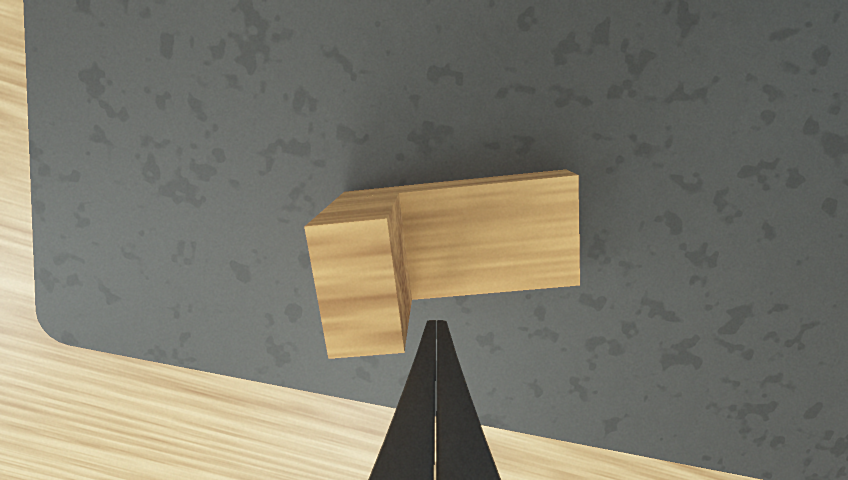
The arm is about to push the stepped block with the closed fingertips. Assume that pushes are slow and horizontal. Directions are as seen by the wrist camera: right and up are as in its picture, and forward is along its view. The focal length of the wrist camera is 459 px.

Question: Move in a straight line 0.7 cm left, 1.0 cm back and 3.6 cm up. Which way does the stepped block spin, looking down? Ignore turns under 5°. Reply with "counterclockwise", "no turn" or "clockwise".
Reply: no turn

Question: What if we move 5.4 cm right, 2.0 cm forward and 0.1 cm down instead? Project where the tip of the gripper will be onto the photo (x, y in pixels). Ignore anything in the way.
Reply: (606, 320)

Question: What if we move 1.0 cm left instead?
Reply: (401, 330)

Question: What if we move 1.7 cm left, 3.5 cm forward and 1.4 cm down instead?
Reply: (384, 350)

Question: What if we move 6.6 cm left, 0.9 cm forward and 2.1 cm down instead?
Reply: (211, 395)

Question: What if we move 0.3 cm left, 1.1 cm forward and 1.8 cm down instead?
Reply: (426, 384)

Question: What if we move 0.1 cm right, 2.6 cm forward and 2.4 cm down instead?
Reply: (438, 388)
